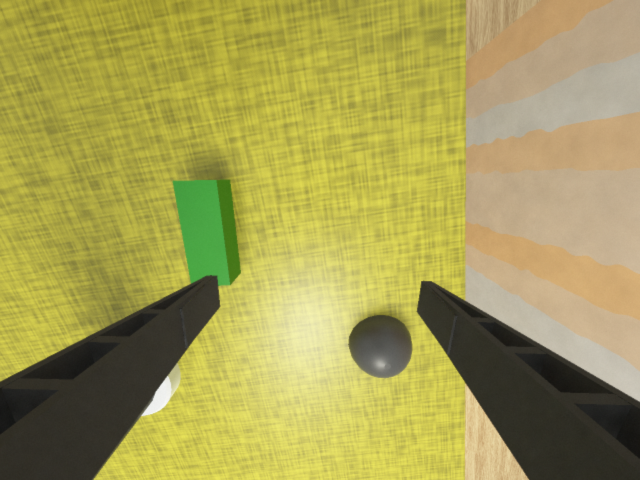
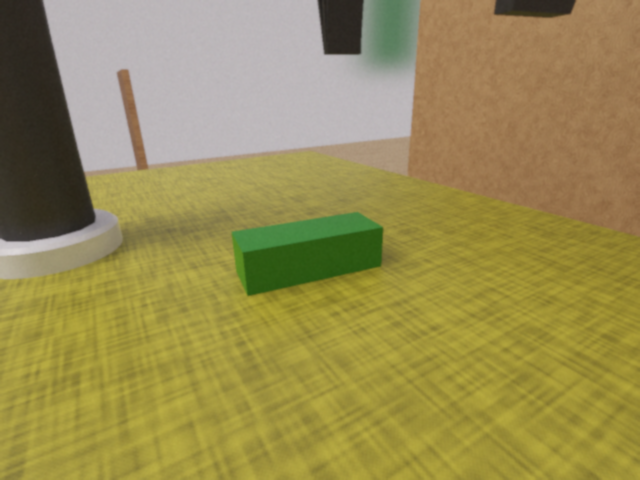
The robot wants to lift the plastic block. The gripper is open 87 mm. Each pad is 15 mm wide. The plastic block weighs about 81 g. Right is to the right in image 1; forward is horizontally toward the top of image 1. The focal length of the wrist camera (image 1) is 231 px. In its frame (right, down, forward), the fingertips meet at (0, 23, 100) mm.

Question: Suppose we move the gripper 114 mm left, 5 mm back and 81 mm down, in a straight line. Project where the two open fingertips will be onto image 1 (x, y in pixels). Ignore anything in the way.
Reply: (118, 248) and (229, 250)

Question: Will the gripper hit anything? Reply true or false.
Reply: false
